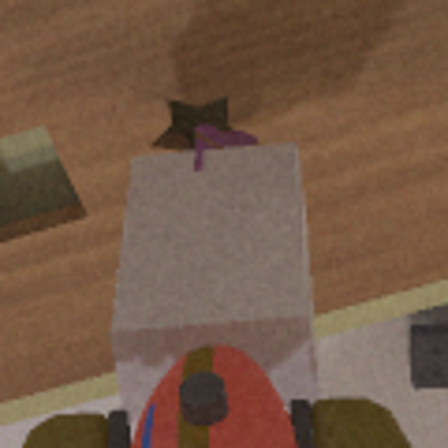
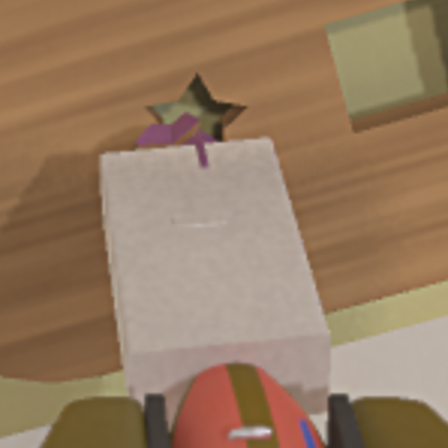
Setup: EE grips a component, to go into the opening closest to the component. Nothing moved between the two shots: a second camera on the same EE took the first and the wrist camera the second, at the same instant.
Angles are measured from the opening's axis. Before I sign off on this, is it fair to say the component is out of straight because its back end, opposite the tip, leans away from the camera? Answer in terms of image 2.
Yes
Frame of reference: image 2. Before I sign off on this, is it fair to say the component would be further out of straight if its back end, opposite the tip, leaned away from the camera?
Yes
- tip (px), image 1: (220, 148)
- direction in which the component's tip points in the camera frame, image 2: [-0.06, -0.52, 0.85]
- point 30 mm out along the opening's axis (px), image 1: (205, 402)
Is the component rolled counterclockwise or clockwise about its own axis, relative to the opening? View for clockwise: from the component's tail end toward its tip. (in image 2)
clockwise
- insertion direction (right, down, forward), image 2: [-0.03, -0.41, 0.91]
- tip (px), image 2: (177, 137)
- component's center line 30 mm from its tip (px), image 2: (233, 402)
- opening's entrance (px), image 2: (195, 122)
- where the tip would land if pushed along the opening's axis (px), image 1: (219, 130)
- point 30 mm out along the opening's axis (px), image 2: (243, 336)
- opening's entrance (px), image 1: (199, 131)
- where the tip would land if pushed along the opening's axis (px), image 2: (174, 123)
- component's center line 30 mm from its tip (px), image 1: (214, 386)
